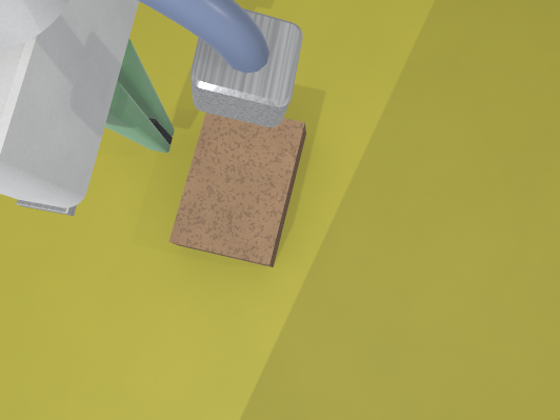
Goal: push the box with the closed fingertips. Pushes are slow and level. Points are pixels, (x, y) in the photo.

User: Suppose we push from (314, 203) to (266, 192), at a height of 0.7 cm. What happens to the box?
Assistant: It slides along with almost no turn.
